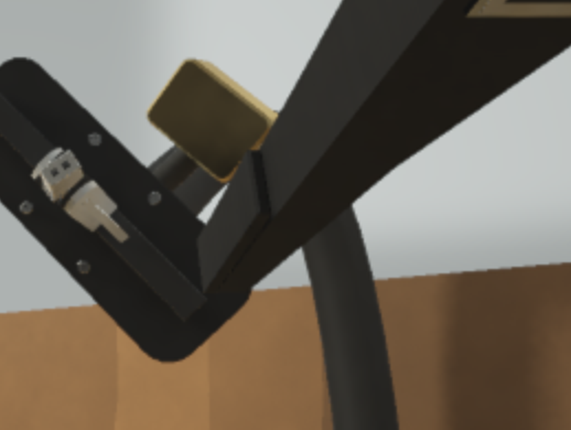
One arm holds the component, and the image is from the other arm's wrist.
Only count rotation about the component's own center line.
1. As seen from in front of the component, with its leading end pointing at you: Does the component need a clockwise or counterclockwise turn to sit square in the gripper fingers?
Counterclockwise
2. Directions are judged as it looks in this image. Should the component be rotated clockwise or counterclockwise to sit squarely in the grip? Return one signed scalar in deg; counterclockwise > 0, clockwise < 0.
10
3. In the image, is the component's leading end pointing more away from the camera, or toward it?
Toward
